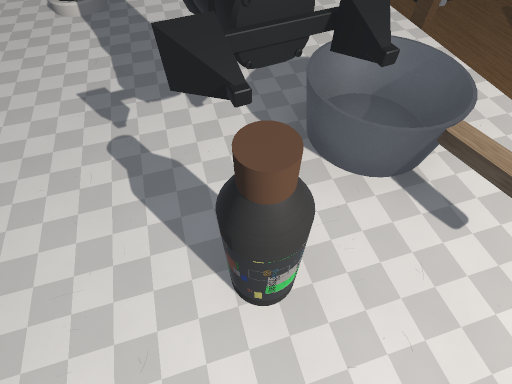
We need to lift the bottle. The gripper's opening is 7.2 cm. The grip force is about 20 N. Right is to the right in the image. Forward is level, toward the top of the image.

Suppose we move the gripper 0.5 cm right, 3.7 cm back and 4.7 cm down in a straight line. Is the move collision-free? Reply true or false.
false
